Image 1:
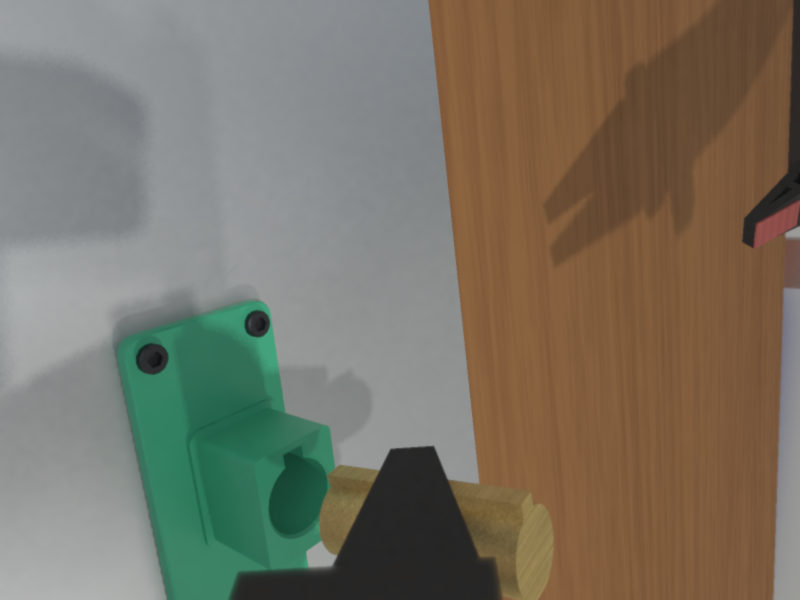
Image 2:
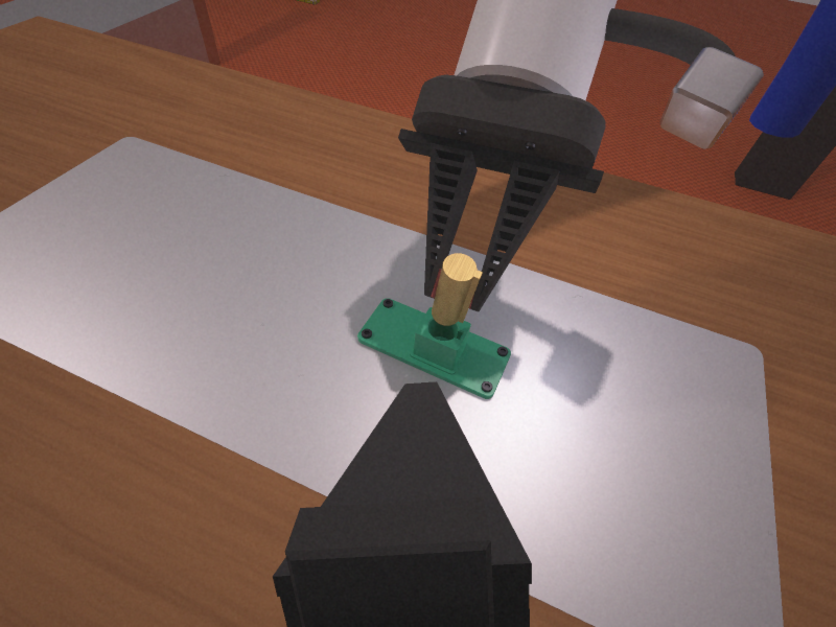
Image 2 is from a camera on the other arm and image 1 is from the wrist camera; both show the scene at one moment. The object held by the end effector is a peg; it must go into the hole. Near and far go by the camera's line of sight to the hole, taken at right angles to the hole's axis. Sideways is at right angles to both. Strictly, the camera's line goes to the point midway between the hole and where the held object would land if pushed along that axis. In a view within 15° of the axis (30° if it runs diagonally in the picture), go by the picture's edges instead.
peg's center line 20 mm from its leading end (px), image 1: (422, 530)
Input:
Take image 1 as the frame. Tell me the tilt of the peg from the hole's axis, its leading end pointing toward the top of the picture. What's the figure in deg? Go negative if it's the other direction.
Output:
-9
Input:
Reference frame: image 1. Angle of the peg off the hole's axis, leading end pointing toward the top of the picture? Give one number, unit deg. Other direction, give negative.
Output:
-9
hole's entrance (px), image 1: (301, 496)
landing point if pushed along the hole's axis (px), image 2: (443, 327)
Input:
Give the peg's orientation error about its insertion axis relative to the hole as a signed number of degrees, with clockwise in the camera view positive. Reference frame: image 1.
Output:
-3°
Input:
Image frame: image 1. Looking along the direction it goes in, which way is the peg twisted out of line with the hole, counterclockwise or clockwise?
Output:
It's twisted 3° counterclockwise out of line.
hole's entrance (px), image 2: (443, 327)
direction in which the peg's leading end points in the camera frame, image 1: [-0.82, 0.04, 0.57]
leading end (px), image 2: (446, 312)
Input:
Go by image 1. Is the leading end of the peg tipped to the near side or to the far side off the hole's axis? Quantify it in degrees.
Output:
near side, 1°
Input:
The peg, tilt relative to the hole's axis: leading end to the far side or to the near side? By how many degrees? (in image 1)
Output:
near side, 1°
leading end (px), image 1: (345, 514)
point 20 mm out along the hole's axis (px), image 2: (447, 306)
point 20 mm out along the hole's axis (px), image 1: (364, 523)
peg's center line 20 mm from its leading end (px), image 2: (451, 293)
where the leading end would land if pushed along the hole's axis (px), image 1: (301, 496)
